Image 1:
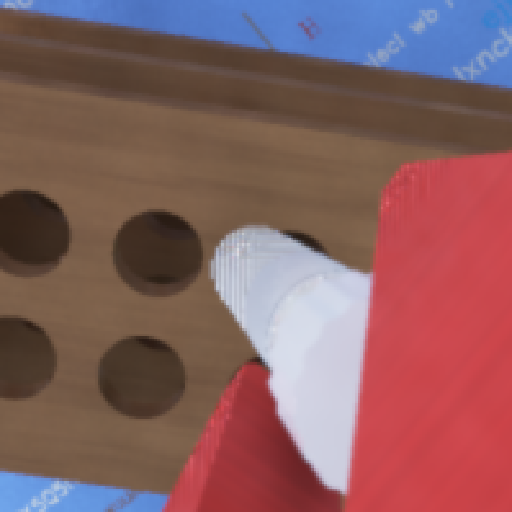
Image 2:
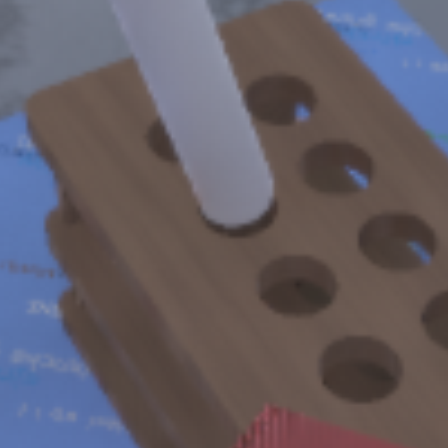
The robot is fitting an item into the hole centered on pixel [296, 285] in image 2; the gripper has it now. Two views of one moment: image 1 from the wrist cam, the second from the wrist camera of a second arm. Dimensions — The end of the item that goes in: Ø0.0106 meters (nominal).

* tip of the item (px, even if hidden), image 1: [254, 268]
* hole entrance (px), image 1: [157, 254]
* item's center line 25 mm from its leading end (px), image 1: [274, 286]
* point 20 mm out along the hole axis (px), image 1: [138, 304]
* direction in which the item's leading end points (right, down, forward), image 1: [-0.15, -0.07, 0.99]
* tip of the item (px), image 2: [239, 199]
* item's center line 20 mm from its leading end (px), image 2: [197, 97]
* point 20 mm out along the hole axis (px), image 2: [300, 184]
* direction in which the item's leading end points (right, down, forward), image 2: [0.23, 0.53, 0.82]
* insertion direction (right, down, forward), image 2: [-0.02, 0.57, 0.82]
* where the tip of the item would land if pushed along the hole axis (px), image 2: [239, 233]
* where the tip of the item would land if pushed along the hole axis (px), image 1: [257, 252]

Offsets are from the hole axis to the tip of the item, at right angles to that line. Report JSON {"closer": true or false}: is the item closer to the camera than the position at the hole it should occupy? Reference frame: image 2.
{"closer": false}

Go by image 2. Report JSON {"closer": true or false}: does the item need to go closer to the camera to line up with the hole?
{"closer": true}

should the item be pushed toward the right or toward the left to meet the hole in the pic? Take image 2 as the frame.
toward the right

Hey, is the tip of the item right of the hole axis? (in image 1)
yes

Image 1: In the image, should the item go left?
Yes
